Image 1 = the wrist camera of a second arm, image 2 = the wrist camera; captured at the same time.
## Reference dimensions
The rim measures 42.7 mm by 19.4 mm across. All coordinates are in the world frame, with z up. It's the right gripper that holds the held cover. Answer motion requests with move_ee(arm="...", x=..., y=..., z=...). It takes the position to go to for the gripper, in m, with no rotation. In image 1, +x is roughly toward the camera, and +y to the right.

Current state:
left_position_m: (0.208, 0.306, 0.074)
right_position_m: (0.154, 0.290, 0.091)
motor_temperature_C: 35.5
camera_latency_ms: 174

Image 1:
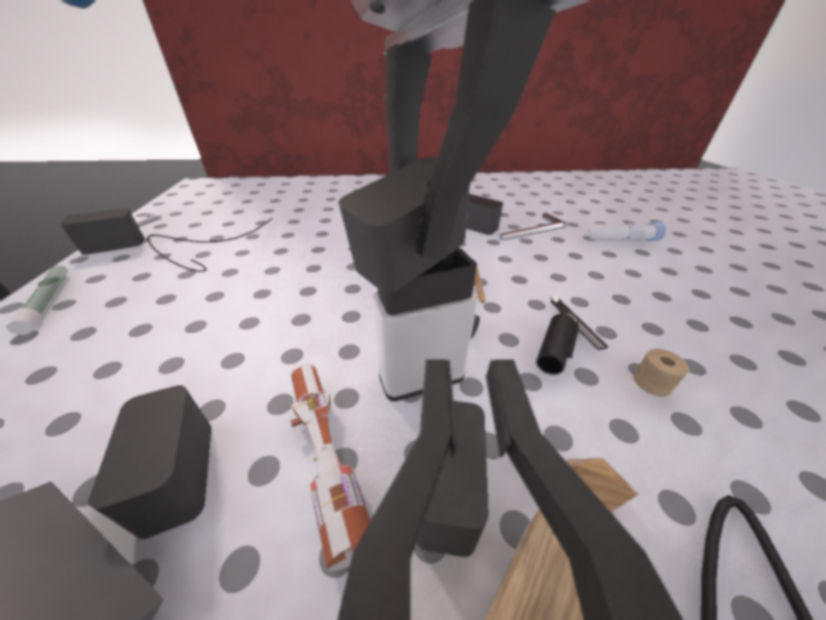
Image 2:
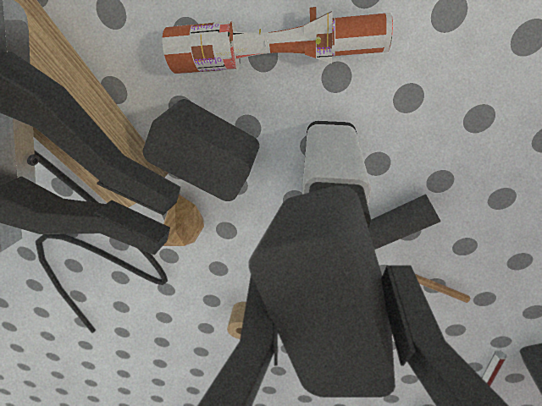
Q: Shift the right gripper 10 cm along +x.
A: move_ee(arm="right", x=0.254, y=0.290, z=0.091)

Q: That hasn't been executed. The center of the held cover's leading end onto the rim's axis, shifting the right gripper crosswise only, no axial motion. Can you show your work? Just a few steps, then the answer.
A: Now at (0.154, 0.290, 0.091)
Move by (-0.002, 0.007, 0.000)
x: 0.154 - 0.002 = 0.152
y: 0.290 + 0.007 = 0.297
z: 0.091 + 0.000 = 0.091
Answer: move_ee(arm="right", x=0.152, y=0.297, z=0.091)

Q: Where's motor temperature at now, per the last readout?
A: 35.5 C
